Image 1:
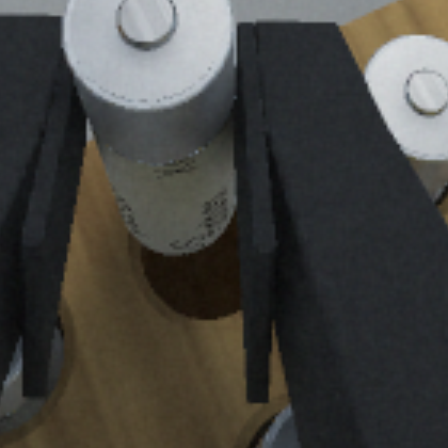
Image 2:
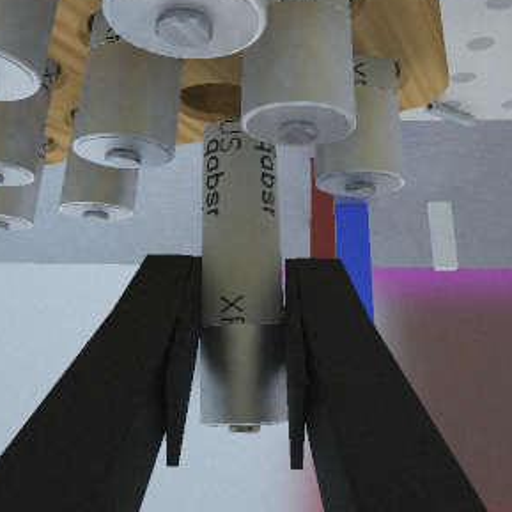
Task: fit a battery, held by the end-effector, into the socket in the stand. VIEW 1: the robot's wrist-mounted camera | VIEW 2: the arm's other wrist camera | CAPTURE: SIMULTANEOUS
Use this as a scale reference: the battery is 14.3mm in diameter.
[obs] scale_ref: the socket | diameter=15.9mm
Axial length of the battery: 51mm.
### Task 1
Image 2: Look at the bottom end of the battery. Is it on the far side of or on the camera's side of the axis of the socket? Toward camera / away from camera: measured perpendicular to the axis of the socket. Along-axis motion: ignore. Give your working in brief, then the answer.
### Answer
Image 2: leading end at [239, 131], socket at [220, 104]
Image 1: leading end at [177, 189], socket at [206, 241]
Let g be the gap along the axis, d the offset away from image 2's camera, and s the offset to the right in image 2
s ≈ 3.9 mm
In image 2 it looks 5.0 mm out along the axis: 0.91 g + 0.41 d - 0.01 s = 5.0
In image 1 it looks 5.0 mm out along the axis: 0.21 g + 0.98 d - 0.06 s = 5.0
Solving: g = 3.5 mm, d = 4.6 mm
Answer: far side

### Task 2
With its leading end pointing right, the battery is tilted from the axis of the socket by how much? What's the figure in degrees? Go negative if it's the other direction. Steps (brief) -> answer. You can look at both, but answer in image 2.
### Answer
Leading end at [239, 131]
50 mm back along its center line: [244, 423]
If it were straight, that would be at [227, 423]
The difference has a component of 17.3 px right
At about 6.27 px/mm, that's 17.3 / 6.27 = 2.8 mm
Its back end leans asin(2.8 / 50) = 3° that way, so its leading end points left
Answer: -3
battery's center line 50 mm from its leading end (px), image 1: [147, 22]
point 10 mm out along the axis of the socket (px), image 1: [209, 220]
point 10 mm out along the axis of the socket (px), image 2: [217, 154]
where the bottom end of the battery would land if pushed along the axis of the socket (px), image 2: [239, 115]
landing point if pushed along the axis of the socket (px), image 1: [177, 197]

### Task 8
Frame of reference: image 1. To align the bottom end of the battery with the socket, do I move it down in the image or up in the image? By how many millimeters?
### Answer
down, 4.9 mm

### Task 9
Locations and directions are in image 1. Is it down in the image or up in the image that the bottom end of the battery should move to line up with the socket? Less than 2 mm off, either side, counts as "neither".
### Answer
down
